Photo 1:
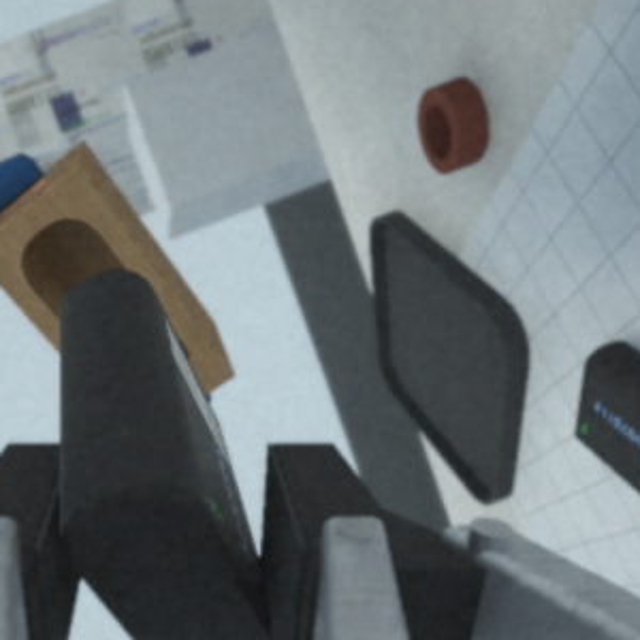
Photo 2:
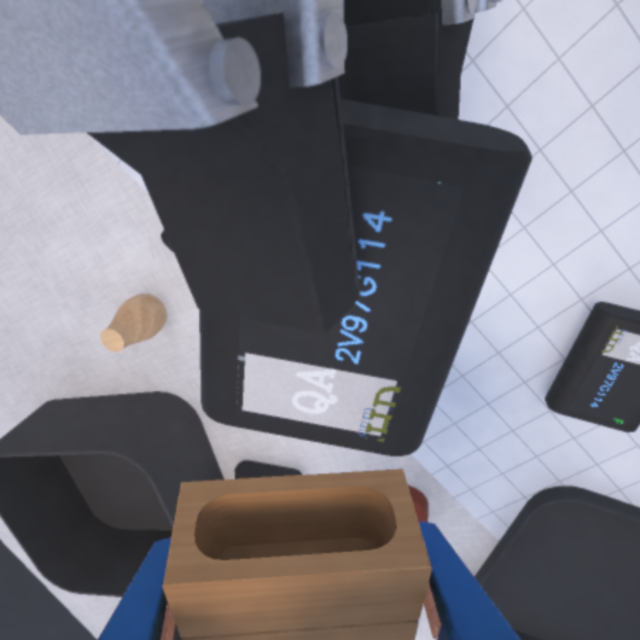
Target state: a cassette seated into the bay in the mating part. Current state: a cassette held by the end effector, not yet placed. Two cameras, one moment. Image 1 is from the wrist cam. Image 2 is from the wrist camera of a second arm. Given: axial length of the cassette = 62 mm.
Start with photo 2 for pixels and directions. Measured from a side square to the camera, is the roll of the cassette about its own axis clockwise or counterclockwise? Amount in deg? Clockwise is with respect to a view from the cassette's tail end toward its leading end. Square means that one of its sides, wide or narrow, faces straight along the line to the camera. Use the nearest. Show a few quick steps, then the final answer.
Across its leading end, its midline runs from (209, 395) to (416, 434)
Square to the camera, that would run from (209, 396) to (416, 433)
So it's rolled about 1° clockwise
So: 1° clockwise

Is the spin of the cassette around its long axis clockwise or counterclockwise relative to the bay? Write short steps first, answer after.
Across its leading end, its midline runs from (209, 395) to (416, 434)
Matched to the bay, that would run from (205, 409) to (413, 419)
So it's rolled about 12° clockwise
So: Clockwise

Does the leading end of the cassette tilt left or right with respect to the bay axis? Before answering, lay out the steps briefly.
Leading end at (312, 414)
50 mm back along its center line: (351, 194)
If it were straight, that would be at (308, 188)
The difference has a component of 42.2 px right
At about 6.02 px/mm, that's 42.2 / 6.02 = 7.0 mm
Its tail end leans asin(7.0 / 50) = 8° that way, so its leading end points left
So: Left

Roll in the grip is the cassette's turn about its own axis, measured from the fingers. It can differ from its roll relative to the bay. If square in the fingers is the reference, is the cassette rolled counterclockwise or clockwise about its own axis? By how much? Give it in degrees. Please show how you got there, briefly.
Across its leading end, its midline runs from (209, 395) to (416, 434)
Square in the fingers, that would run from (228, 372) to (408, 463)
So it's rolled about 23° counterclockwise
So: 23° counterclockwise

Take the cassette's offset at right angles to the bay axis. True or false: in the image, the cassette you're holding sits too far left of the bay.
False

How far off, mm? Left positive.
-5.0 mm

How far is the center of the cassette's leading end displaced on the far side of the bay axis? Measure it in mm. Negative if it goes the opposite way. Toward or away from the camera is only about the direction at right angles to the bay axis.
+5.0

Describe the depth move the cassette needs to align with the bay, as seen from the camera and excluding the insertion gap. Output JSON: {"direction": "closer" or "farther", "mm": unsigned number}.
{"direction": "closer", "mm": 5.0}

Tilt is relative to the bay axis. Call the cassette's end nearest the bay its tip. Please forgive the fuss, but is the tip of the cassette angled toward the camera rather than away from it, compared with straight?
No

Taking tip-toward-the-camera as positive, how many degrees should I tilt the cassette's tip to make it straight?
2 degrees
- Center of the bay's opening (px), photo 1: (111, 318)
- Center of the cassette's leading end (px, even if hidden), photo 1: (146, 377)
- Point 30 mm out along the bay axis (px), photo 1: (112, 369)
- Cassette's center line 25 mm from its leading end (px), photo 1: (159, 452)
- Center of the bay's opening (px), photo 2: (295, 520)
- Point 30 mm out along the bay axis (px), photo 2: (291, 436)
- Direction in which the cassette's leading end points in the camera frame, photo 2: [-0.13, 0.76, 0.64]
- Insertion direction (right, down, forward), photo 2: [0.01, 0.79, 0.62]
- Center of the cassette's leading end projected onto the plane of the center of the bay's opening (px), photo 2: (314, 504)
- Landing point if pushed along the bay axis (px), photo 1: (139, 323)
